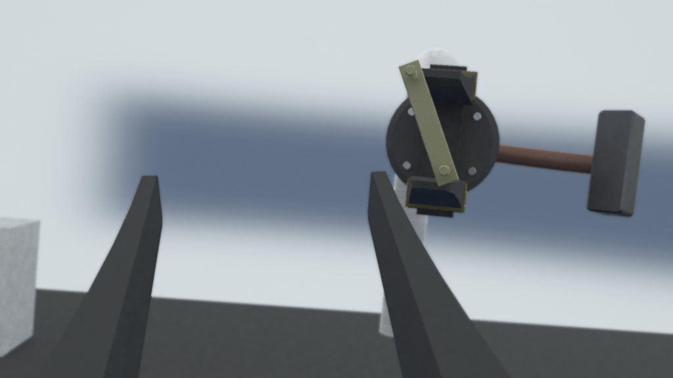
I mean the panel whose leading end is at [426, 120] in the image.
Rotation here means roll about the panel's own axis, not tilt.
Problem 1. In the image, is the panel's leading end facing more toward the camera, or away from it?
toward
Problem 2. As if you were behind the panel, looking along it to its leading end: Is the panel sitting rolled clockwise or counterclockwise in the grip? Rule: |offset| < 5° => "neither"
clockwise
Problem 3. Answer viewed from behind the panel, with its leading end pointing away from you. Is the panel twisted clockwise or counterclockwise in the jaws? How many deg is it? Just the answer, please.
clockwise, 24°
